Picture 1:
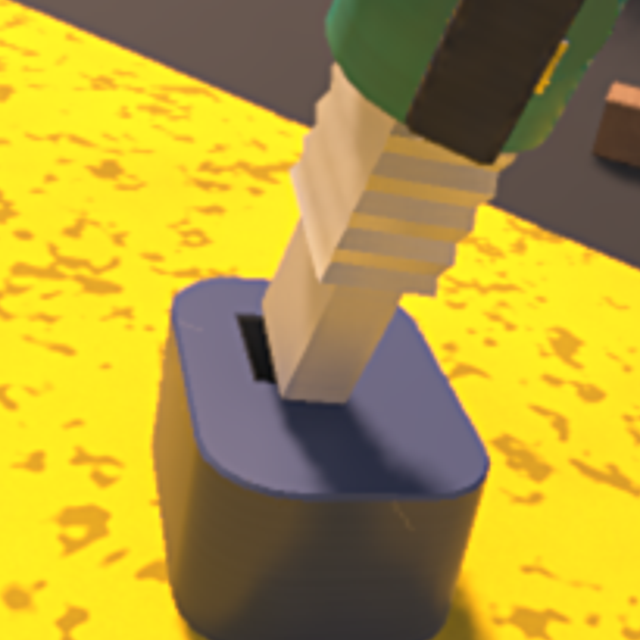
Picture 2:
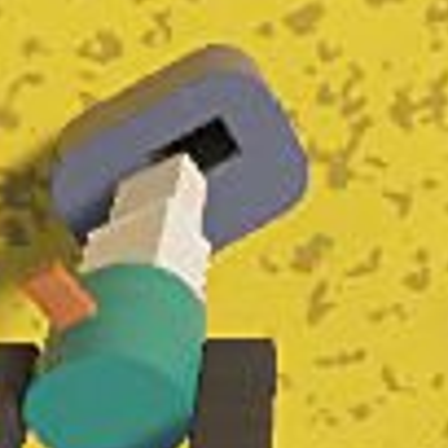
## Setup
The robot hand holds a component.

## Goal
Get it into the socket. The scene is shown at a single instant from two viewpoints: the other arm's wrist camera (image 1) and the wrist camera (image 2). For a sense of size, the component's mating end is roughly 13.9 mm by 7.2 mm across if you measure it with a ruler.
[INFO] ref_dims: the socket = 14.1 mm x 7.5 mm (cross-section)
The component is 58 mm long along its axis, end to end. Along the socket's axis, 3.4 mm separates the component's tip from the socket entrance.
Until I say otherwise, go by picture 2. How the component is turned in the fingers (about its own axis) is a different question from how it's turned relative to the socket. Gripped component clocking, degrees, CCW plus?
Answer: +27°
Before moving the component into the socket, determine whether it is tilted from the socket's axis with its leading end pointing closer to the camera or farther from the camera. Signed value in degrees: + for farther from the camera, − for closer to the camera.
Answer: -12
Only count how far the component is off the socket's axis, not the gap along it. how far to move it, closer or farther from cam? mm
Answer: closer, 3 mm
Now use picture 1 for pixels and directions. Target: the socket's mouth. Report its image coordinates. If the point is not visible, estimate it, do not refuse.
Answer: [280, 348]
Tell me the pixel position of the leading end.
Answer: [301, 354]
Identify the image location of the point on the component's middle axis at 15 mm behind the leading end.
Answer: [349, 254]
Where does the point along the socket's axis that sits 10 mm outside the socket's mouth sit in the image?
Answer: [295, 271]
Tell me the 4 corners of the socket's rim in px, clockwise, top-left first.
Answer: [239, 315], [300, 319], [324, 382], [258, 380]
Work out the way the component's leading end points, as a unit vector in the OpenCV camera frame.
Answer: [-0.35, 0.74, 0.58]
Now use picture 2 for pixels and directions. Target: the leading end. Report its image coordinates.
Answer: [163, 180]
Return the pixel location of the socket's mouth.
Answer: [195, 153]
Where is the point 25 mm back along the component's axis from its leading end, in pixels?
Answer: [143, 267]
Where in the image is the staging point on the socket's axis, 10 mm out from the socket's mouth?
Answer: [199, 172]
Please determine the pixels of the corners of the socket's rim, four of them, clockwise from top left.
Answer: [150, 155], [219, 118], [239, 151], [171, 189]
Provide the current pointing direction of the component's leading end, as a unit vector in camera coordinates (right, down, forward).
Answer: [0.00, -0.57, 0.82]
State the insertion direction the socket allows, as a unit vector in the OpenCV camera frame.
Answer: [-0.19, -0.36, 0.91]
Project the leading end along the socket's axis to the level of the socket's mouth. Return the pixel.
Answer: [162, 174]
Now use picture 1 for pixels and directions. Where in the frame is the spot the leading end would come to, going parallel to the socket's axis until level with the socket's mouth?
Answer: [295, 381]
